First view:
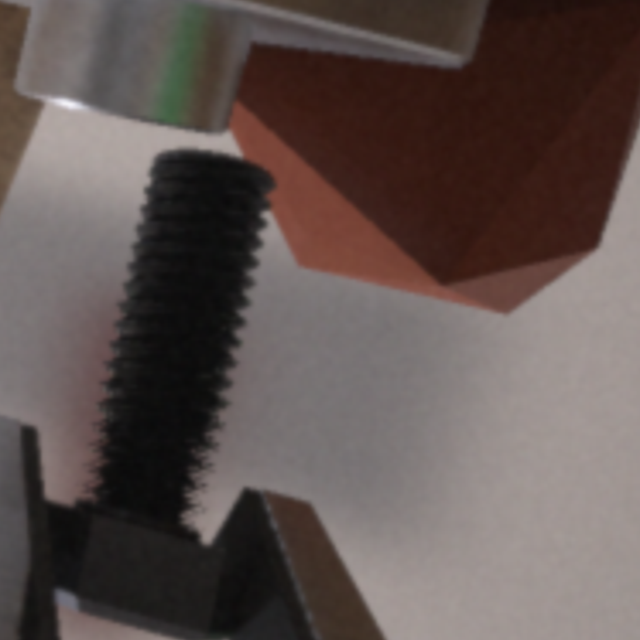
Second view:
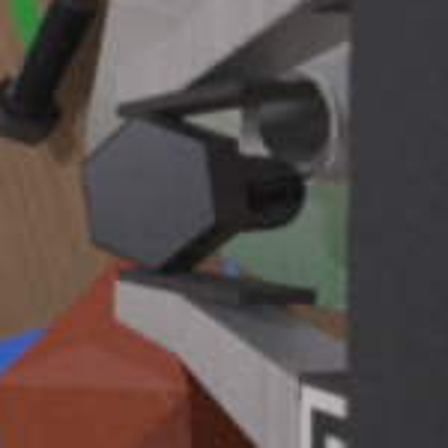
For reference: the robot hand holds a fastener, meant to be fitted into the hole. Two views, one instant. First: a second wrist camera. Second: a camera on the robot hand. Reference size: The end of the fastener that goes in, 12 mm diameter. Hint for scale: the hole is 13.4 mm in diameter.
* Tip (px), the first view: (213,169)
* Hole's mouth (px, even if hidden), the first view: (118,113)
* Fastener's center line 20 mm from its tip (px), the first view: (169,370)
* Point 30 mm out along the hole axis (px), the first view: (47,409)
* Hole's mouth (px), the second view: (283,124)
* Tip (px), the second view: (269,192)
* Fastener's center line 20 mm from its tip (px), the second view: (217,192)
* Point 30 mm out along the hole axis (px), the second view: (139,138)
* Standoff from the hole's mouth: 3.5 mm
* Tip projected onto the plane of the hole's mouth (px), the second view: (284,190)
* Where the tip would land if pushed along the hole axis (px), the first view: (222,133)
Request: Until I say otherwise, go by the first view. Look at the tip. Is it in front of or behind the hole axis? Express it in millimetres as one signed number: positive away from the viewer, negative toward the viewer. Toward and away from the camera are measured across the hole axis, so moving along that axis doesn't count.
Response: 3.7
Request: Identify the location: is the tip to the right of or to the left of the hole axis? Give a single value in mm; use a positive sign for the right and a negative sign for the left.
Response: 9.8
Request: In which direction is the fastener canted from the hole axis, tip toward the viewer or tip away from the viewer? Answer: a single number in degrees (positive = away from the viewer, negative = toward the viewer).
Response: 21.5
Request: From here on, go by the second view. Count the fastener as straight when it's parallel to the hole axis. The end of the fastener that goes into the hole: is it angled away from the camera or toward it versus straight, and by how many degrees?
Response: Away from the camera, 21.1°
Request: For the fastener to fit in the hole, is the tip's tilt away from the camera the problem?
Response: Yes
